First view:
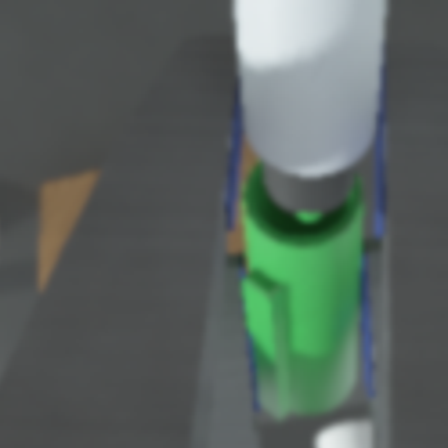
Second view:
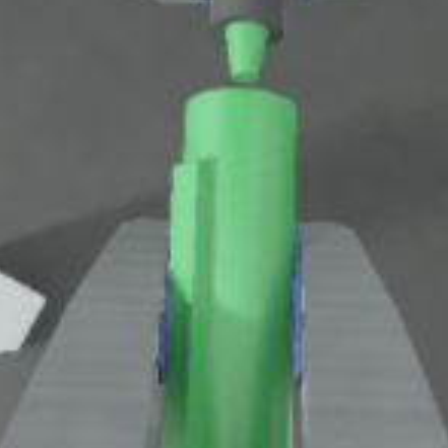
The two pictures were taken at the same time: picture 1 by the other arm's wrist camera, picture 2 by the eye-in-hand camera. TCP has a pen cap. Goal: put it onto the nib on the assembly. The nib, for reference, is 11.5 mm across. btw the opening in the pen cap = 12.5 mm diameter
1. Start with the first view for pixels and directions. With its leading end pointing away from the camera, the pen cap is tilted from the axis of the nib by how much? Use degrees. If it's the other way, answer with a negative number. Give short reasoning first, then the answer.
Leading end at (302,193)
50 mm back along its center line: (308,364)
If it were straight, that would be at (303,372)
The difference has a component of 7.5 px away from the camera
At about 6.1 px/mm, that's 7.5 / 6.1 = 1.2 mm
Its back end leans asin(1.2 / 50) = 1° that way, so its leading end points toward the camera
Answer: -1

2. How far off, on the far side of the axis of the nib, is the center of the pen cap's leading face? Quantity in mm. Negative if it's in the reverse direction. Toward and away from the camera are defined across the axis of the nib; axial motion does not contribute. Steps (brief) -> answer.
The first view: leading end at (302,193), nib at (309,208)
The second view: leading end at (240,106), nib at (244,76)
Let g be the gap along the axis, d the offset away from the first view's camera, and s the offset to the right in the first view
s ≈ -0.9 mm
In the first view it looks -1.8 mm out along the axis: 0.54 g - 0.84 d - 0.01 s = -1.8
In the second view it looks 4.2 mm out along the axis: 0.92 g + 0.39 d - 0.05 s = 4.2
Solving: g = 2.8 mm, d = 4.0 mm
Answer: 4.0

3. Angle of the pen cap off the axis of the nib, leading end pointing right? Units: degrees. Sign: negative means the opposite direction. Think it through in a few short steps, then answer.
Leading end at (302,193)
50 mm back along its center line: (308,364)
If it were straight, that would be at (303,372)
The difference has a component of 5.9 px right
At about 6.35 px/mm, that's 5.9 / 6.35 = 0.9 mm
Its back end leans asin(0.9 / 50) = 1° that way, so its leading end points left
Answer: -1
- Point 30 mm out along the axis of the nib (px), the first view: (309,326)
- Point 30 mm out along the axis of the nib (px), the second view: (234,293)
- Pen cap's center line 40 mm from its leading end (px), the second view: (233,398)
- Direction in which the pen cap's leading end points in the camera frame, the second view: [0.03, -0.96, 0.27]
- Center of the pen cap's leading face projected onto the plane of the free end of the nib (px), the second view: (241,88)
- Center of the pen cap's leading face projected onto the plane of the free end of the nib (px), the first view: (302,180)

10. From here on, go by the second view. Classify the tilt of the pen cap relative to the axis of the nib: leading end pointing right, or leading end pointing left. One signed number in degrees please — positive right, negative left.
-1
